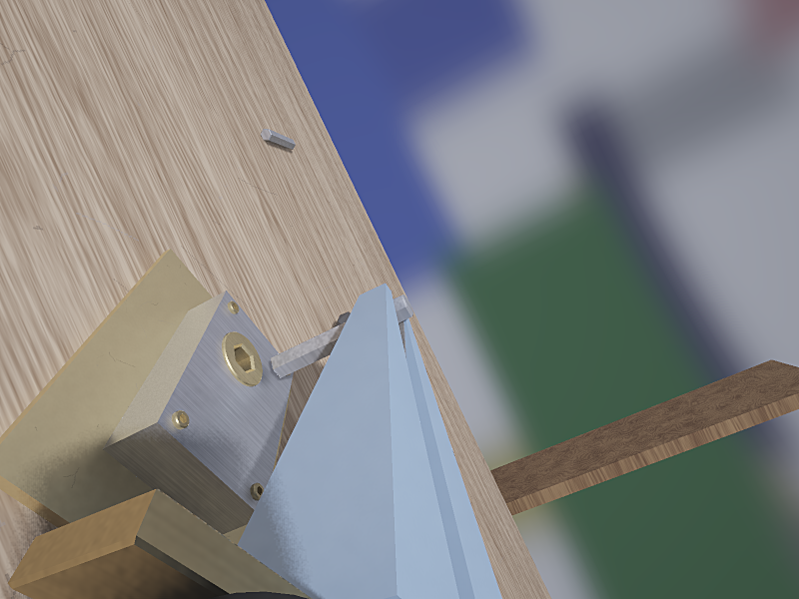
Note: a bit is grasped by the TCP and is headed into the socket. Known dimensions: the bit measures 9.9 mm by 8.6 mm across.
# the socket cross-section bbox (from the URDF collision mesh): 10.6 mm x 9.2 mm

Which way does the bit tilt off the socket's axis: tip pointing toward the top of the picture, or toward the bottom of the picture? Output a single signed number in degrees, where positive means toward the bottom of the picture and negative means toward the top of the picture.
-0.7

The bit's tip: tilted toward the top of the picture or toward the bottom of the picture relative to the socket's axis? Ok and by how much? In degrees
Up, 0.7 degrees

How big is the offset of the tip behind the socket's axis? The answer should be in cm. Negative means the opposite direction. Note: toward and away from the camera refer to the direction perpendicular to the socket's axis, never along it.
1.45

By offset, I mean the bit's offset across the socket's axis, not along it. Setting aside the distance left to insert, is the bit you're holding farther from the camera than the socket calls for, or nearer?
Farther
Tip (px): (277, 367)
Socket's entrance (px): (244, 358)
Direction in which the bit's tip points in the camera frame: [-0.89, 0.42, 0.19]
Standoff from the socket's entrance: 0.24 cm
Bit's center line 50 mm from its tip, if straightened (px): (389, 312)
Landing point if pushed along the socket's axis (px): (272, 369)
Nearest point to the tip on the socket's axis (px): (250, 355)
